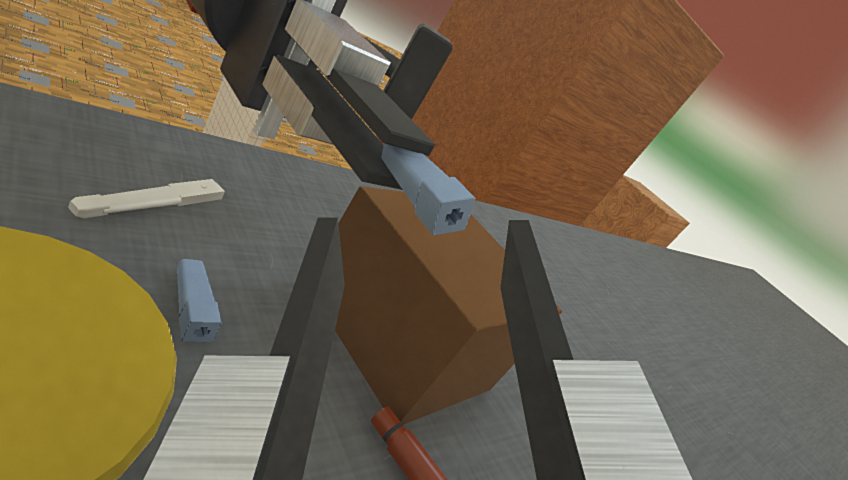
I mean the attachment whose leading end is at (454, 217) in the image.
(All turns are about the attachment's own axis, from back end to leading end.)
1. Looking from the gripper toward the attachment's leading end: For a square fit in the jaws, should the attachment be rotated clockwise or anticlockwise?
Anticlockwise
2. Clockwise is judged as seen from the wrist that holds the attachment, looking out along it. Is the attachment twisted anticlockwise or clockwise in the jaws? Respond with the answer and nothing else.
Clockwise
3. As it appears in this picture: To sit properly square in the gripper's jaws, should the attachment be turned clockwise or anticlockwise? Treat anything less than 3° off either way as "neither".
Clockwise
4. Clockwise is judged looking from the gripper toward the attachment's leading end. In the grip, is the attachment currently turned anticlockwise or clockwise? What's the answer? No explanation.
Clockwise
